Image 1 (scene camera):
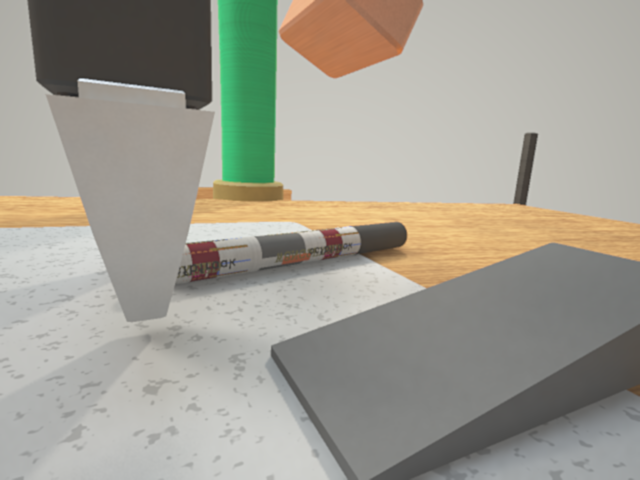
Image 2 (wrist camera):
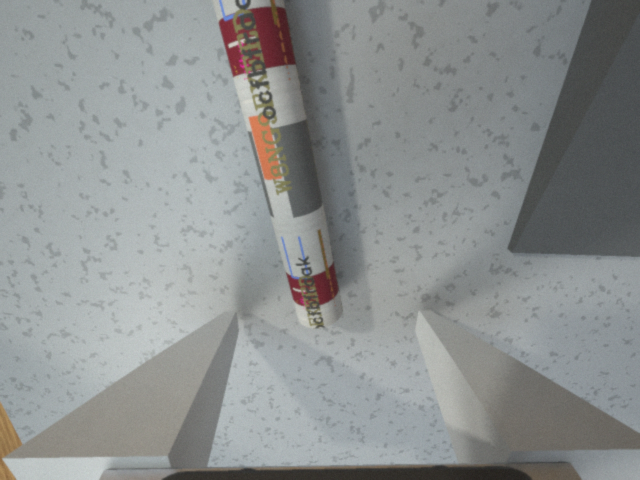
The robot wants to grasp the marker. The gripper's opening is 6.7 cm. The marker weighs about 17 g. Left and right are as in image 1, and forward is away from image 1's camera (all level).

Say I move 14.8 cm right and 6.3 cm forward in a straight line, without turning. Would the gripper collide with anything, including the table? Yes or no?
Yes
